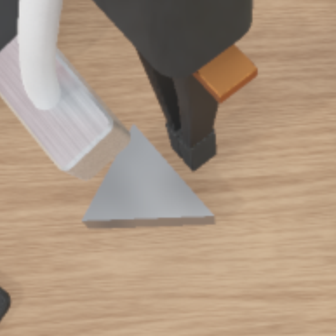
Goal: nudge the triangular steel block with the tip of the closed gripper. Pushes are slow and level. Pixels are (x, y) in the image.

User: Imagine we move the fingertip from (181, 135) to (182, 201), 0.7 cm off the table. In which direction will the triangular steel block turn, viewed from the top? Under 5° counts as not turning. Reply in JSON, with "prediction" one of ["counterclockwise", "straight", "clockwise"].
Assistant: {"prediction": "clockwise"}
